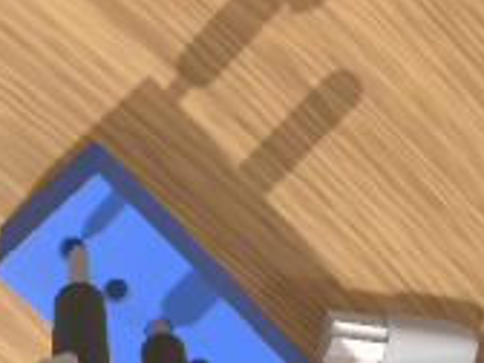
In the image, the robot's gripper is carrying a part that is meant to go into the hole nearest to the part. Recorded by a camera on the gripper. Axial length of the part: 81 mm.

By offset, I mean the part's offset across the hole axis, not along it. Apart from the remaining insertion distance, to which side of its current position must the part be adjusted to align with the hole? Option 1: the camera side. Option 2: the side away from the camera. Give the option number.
2
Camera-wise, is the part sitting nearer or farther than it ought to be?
nearer
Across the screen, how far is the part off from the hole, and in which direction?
1.1 mm to the right
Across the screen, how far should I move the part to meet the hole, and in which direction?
1.1 mm to the left
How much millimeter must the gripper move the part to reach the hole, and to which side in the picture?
1.1 mm to the left
